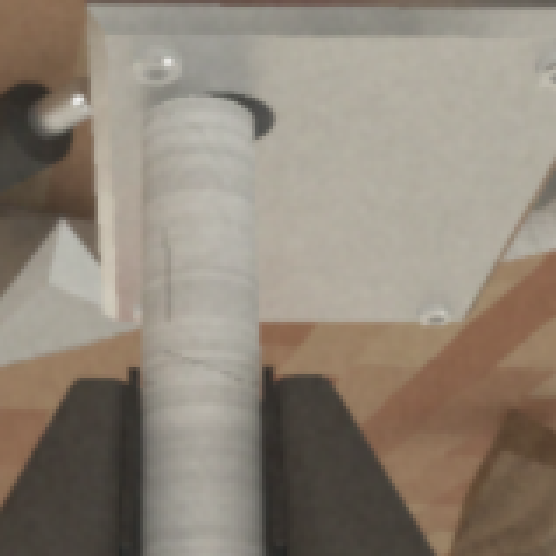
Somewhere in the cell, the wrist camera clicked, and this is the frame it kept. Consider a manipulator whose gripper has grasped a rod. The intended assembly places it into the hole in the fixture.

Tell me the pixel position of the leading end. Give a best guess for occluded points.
[198, 124]

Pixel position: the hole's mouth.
[218, 121]

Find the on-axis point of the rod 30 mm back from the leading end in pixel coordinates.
[201, 454]

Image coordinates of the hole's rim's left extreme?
[160, 122]

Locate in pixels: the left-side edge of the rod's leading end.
[142, 125]

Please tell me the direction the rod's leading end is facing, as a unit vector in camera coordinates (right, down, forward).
[-0.01, -0.94, 0.35]

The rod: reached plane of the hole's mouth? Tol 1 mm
yes

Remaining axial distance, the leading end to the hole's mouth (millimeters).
0 mm

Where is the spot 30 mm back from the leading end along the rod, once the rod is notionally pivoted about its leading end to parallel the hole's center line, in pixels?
[201, 454]

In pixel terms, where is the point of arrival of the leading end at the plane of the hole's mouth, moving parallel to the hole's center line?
[198, 122]

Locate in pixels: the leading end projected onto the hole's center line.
[218, 122]

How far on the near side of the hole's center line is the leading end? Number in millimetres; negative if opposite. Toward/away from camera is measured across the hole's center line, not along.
0
